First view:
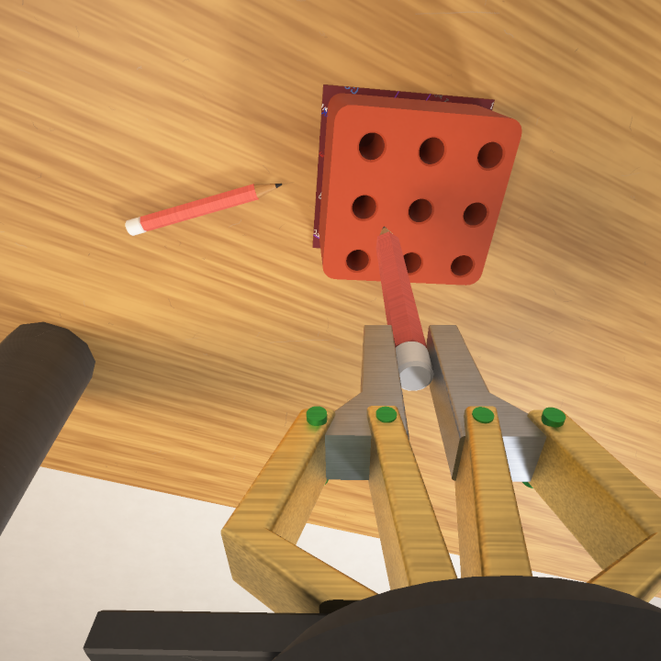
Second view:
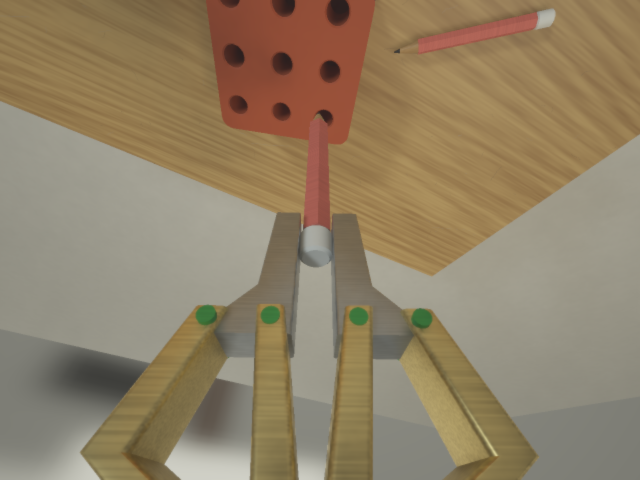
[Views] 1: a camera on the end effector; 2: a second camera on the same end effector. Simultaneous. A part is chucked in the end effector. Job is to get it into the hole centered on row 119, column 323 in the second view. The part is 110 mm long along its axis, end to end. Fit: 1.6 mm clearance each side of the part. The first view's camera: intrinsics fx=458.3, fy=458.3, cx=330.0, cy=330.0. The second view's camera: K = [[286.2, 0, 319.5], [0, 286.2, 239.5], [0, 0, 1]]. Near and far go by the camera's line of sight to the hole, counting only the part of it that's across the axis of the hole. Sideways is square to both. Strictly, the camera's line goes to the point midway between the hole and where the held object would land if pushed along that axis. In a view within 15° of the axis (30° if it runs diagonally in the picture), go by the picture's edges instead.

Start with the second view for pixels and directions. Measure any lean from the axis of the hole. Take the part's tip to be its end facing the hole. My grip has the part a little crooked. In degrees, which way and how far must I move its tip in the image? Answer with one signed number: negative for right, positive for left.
-5°
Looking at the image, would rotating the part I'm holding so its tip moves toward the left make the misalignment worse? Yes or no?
Yes
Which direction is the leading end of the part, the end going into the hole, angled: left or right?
left
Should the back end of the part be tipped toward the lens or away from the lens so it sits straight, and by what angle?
Away from the lens, 2°
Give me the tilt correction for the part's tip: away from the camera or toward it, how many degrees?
Toward the camera, 2°
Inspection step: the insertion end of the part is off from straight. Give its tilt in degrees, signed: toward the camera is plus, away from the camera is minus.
-2°
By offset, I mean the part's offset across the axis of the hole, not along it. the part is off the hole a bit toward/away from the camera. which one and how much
toward, 26 mm
